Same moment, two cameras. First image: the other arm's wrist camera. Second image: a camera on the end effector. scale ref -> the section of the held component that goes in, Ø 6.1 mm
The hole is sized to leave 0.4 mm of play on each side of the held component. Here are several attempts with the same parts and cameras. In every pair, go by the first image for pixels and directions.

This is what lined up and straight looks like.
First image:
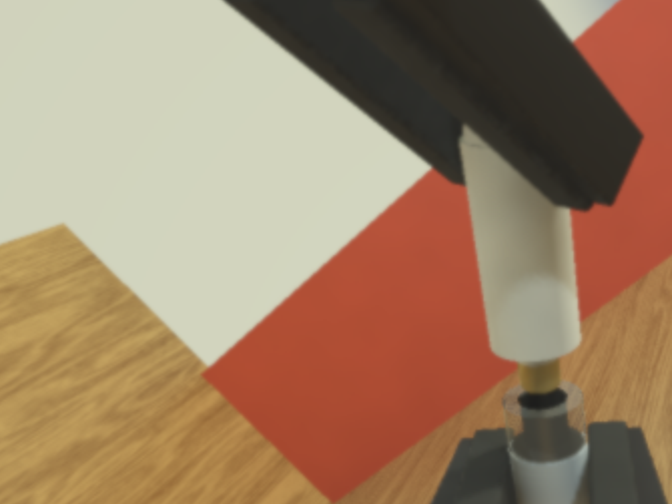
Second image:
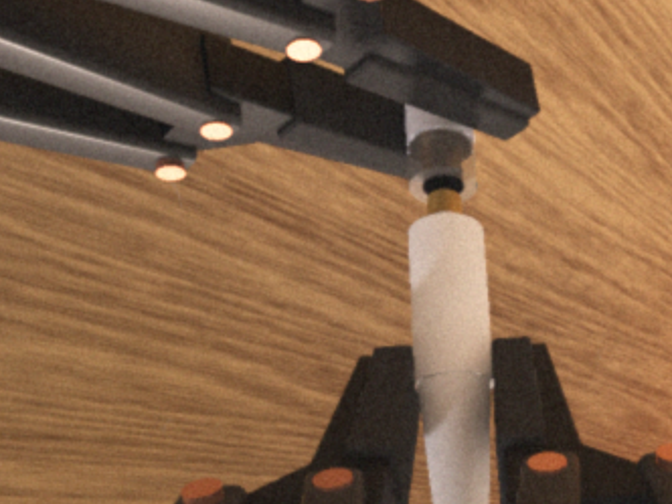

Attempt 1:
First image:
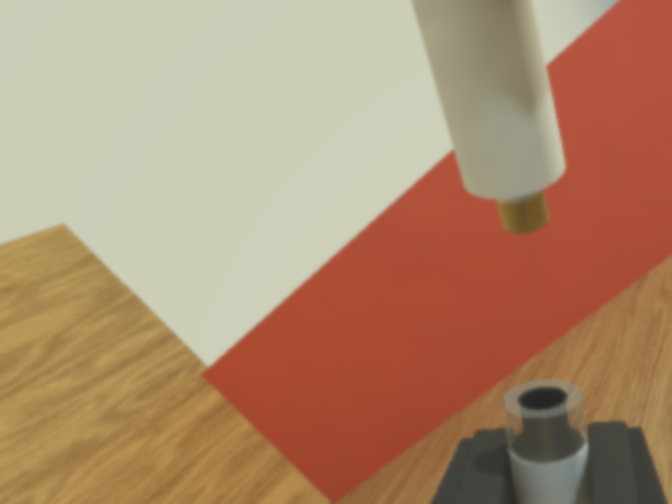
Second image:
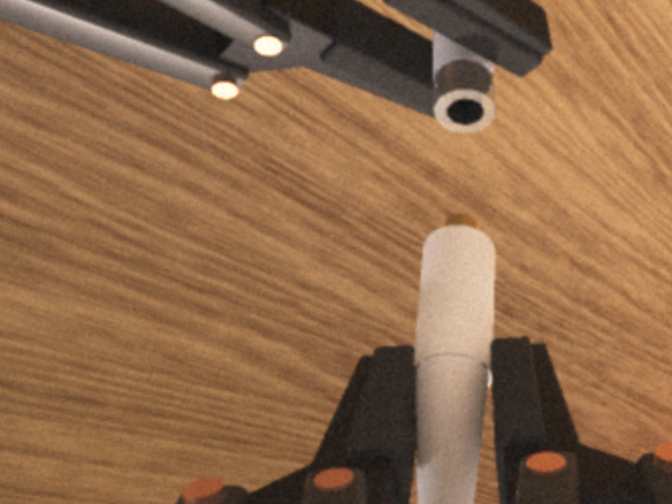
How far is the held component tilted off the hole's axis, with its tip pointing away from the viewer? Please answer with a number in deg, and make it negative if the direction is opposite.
10

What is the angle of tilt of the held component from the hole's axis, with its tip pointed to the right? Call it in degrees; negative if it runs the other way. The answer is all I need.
7
